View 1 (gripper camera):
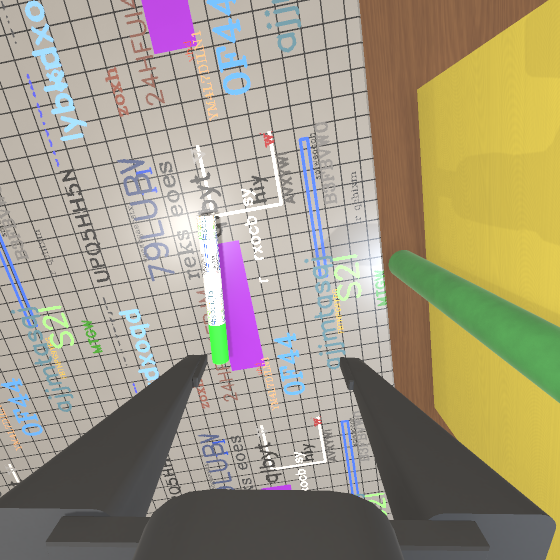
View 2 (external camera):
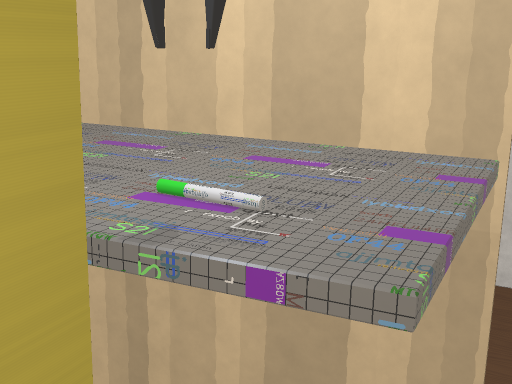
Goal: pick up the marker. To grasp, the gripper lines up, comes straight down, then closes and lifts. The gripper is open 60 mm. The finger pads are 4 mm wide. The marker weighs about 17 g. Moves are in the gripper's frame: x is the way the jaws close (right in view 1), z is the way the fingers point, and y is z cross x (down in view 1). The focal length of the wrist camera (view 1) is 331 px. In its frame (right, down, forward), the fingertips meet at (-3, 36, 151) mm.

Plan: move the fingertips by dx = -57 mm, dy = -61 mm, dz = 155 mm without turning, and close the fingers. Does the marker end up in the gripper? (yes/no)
no

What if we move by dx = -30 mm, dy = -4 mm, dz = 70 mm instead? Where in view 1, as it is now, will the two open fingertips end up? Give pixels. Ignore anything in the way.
(183, 298) and (275, 300)

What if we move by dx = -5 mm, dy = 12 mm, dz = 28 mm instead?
(210, 352) and (319, 354)

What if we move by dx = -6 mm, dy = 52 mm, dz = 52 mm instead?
(216, 390) and (309, 391)

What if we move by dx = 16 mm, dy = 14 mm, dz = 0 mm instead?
(244, 386) and (372, 388)

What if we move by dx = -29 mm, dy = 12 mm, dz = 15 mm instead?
(156, 363) and (275, 365)

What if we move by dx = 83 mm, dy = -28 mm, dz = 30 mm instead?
(377, 283) and (491, 286)
